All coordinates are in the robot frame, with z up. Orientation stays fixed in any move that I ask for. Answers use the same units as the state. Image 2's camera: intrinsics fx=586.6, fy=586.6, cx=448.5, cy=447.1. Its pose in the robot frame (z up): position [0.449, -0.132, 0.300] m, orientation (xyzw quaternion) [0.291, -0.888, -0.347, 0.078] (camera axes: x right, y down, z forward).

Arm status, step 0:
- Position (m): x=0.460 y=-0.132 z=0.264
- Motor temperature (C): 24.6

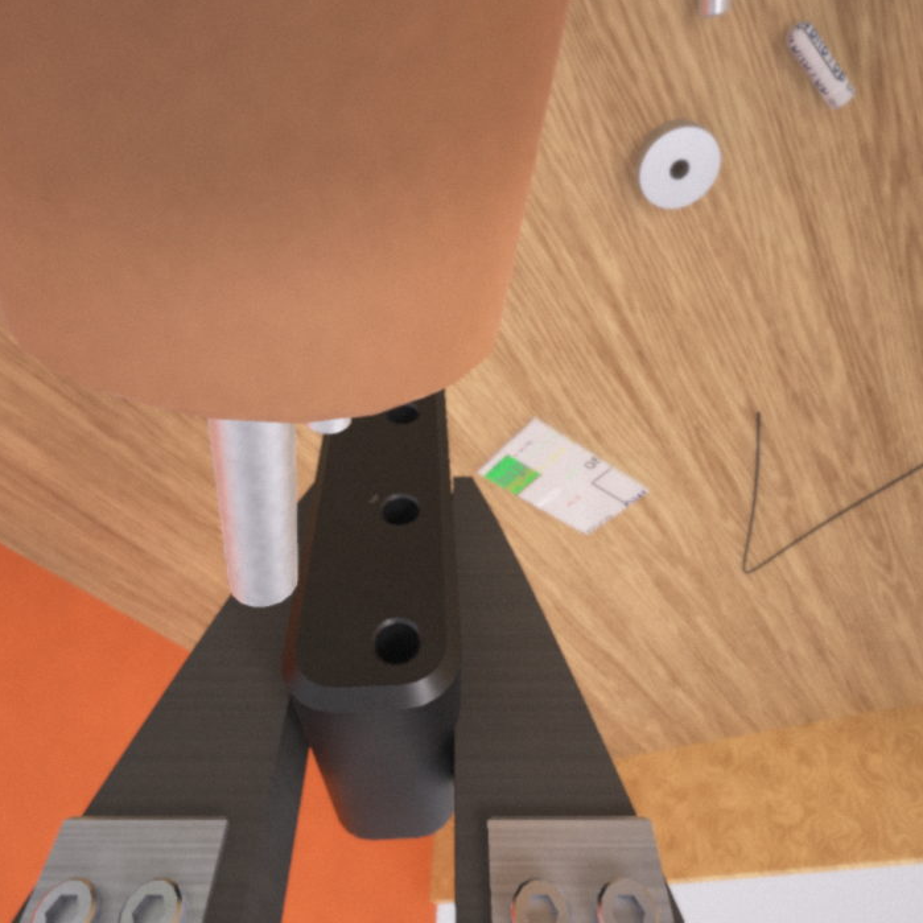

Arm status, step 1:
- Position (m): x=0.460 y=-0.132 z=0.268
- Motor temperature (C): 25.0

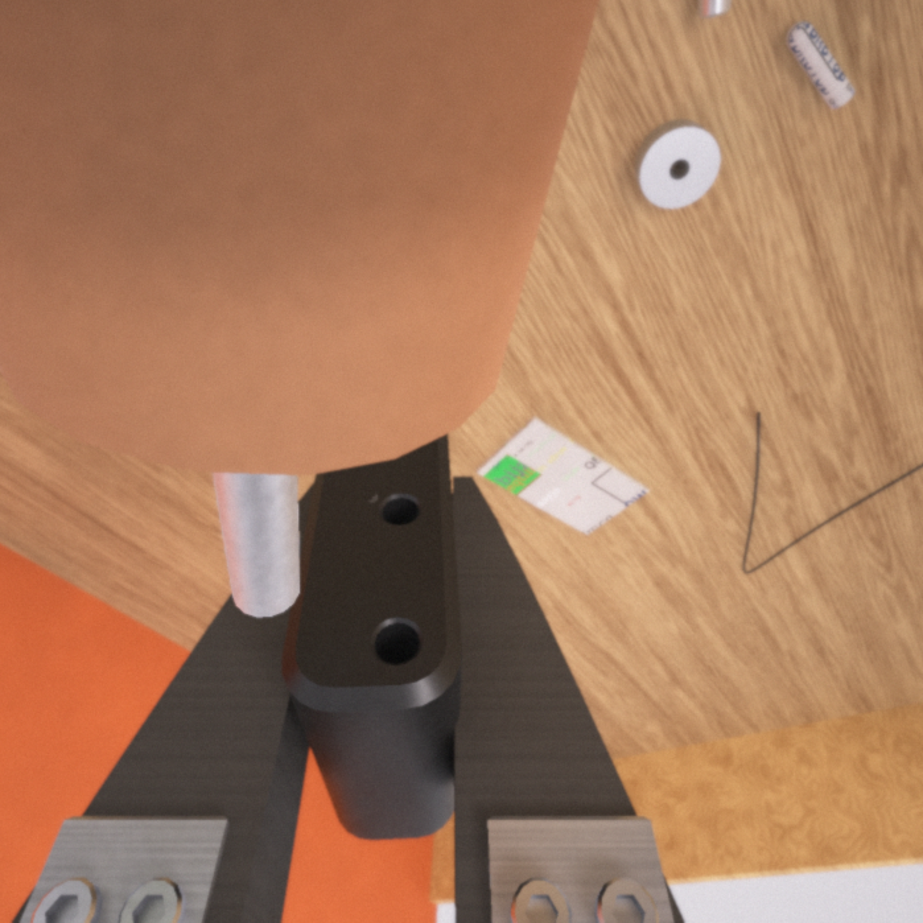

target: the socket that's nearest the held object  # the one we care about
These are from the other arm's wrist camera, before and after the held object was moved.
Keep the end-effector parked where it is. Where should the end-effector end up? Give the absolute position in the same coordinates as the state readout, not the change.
x=0.460 y=-0.132 z=0.268
